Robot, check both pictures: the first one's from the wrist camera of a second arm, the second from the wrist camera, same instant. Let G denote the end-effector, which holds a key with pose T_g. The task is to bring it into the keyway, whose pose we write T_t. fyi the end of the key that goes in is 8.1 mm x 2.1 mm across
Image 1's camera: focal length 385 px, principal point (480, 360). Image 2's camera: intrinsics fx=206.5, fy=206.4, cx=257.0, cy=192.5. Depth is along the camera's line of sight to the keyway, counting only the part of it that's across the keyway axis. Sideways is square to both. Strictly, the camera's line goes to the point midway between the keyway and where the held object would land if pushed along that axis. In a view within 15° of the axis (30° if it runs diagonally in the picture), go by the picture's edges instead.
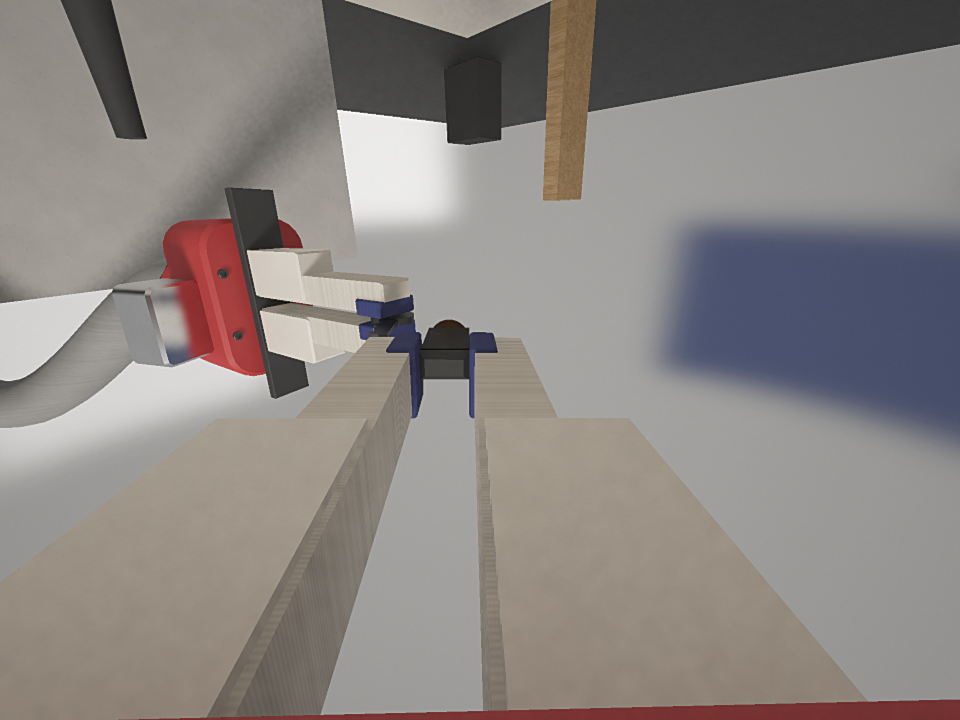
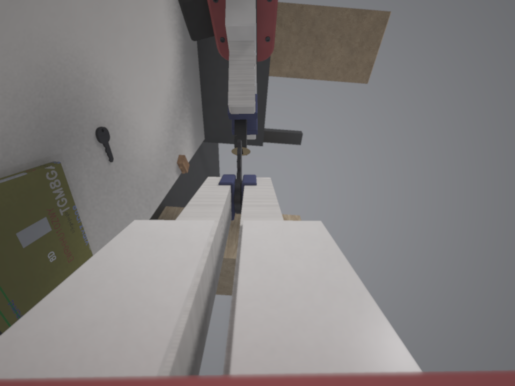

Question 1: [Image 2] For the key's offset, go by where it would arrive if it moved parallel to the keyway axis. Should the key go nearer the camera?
No
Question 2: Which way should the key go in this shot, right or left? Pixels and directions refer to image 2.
It should go right.
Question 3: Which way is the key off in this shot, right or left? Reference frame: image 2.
It's off to the left.
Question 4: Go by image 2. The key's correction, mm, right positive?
1.0 mm
